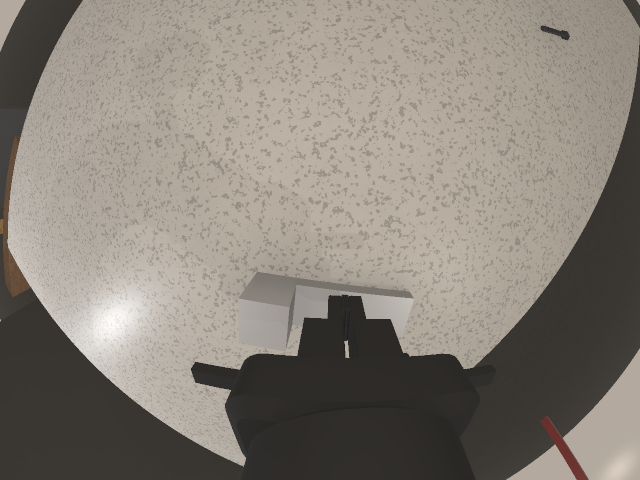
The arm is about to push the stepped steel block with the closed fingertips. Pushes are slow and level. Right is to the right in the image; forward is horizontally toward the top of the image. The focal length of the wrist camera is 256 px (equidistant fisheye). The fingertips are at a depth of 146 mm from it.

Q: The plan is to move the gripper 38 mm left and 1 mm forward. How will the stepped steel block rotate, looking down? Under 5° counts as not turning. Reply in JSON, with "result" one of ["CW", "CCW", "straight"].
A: {"result": "CCW"}

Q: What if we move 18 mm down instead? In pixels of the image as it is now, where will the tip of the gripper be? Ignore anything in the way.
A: [341, 296]

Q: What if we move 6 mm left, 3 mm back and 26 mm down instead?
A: [333, 294]
